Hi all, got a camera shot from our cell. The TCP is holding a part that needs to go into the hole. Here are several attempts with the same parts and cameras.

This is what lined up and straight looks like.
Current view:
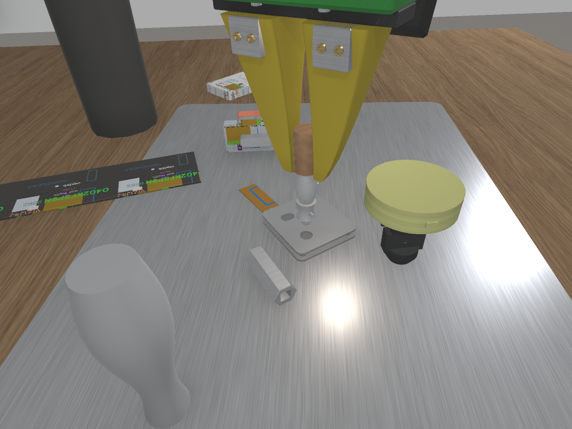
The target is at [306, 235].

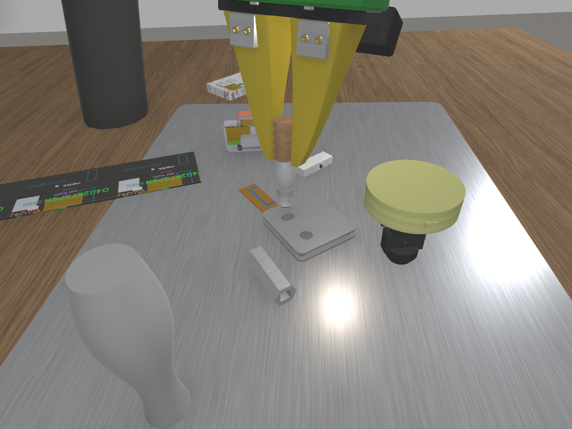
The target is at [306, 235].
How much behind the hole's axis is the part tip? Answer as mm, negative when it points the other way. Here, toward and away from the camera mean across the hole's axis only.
25.5
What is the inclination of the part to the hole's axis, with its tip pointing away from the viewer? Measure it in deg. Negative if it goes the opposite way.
-4.4
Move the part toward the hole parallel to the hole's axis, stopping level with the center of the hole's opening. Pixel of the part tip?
[285, 212]

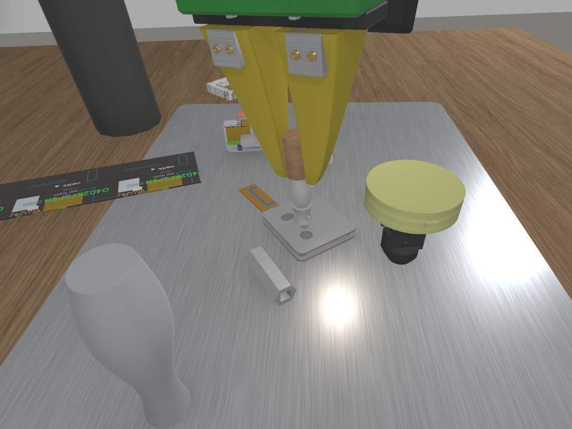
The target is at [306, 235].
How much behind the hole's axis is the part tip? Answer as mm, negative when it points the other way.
-0.9
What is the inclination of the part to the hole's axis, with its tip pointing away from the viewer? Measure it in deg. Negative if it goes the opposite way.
0.3
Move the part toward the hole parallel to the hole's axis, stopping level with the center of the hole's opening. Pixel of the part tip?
[304, 236]

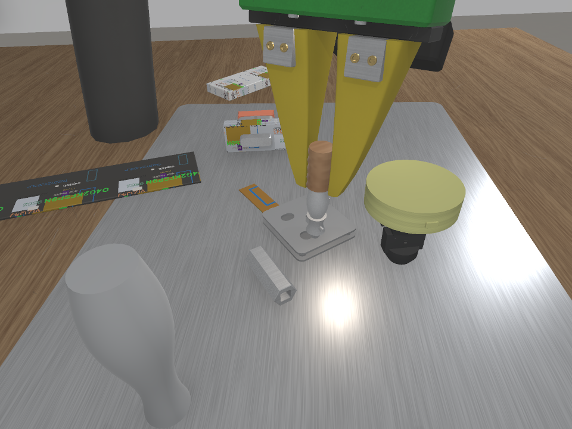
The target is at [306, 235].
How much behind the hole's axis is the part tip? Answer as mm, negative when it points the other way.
-3.5
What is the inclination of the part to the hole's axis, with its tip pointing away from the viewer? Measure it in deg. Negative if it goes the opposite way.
1.3
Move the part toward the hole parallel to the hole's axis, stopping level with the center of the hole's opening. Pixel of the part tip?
[315, 238]

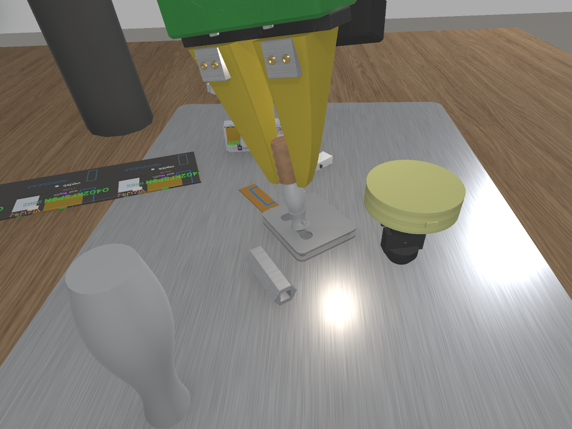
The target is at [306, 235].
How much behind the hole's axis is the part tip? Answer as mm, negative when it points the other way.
2.3
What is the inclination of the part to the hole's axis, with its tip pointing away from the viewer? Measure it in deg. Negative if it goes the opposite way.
-5.9
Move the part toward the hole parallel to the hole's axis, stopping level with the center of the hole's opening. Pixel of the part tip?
[301, 232]
